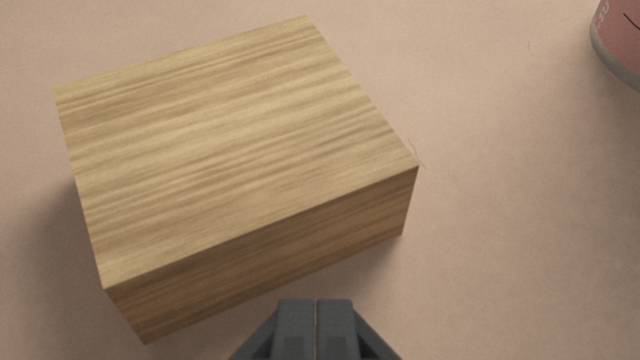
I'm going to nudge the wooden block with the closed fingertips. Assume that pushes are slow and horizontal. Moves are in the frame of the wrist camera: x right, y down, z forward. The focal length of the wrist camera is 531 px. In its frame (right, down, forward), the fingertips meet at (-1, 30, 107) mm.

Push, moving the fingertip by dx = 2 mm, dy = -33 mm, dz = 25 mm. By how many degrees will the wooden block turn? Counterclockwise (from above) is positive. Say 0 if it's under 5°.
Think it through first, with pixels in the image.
The push goes from (315, 326) to (325, 165).
In the image, it goes mostly up.
The center of mass is at (233, 164).
The push's line passes right of the center of mass.
Pushing up, right of the center of mass, turns it counterclockwise.
Answer: 27
